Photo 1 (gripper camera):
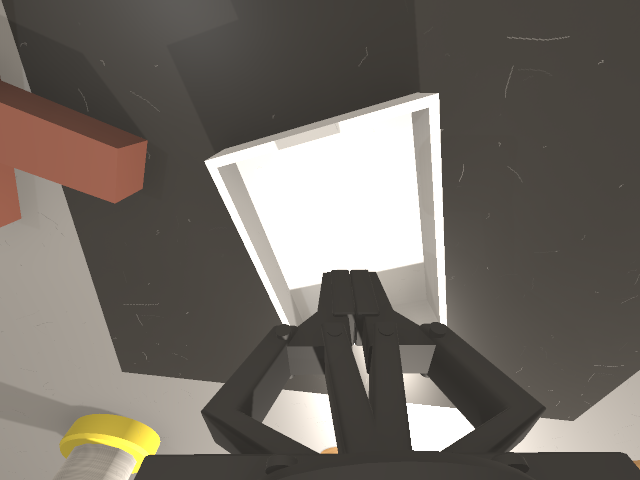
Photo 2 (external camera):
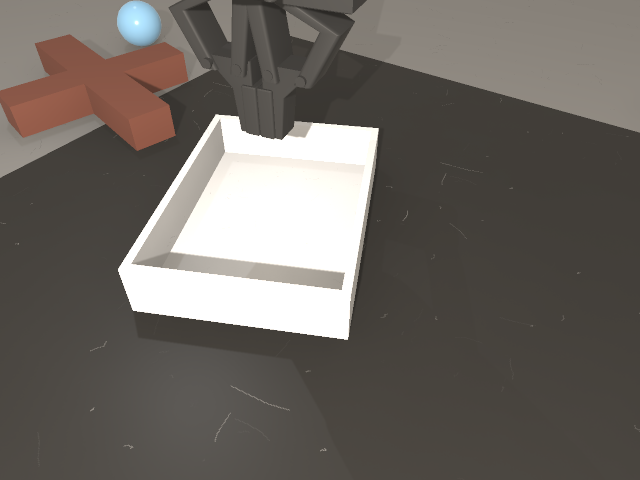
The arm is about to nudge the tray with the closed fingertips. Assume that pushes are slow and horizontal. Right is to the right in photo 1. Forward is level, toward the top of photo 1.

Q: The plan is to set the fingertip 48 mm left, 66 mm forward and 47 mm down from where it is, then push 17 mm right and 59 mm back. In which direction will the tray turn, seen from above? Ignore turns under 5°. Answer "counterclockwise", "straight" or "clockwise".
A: counterclockwise
